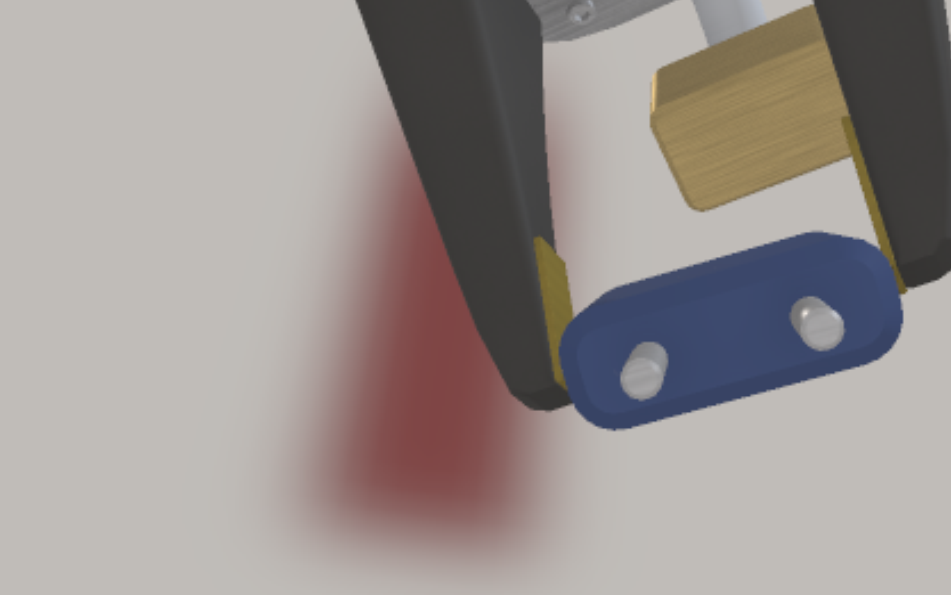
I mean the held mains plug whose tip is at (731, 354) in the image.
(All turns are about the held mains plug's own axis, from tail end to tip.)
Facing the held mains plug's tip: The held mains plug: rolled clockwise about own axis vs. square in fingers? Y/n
yes
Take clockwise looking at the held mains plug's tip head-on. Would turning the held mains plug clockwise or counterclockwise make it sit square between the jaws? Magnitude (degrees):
4 degrees counterclockwise
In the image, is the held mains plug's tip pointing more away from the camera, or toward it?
toward
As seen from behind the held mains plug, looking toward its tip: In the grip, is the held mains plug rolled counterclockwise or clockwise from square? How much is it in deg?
4 degrees counterclockwise
